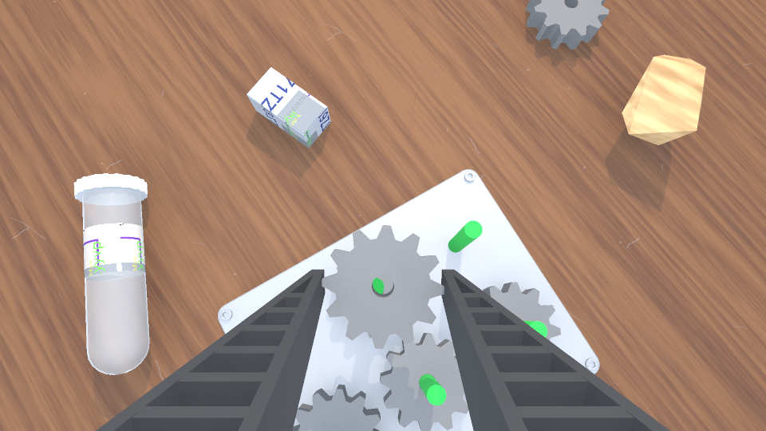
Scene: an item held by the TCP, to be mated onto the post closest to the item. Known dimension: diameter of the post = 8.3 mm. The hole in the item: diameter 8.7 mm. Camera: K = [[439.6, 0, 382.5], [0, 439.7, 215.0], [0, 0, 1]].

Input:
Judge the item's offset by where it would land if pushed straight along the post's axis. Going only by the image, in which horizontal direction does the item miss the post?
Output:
Rightward

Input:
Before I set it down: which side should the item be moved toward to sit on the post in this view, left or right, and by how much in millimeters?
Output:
Left, 3.4 millimeters

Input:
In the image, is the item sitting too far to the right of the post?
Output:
Yes

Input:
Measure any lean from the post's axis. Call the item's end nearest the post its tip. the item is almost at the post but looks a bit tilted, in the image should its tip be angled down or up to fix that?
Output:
its tip should be angled down.

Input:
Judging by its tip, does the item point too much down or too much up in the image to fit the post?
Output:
up
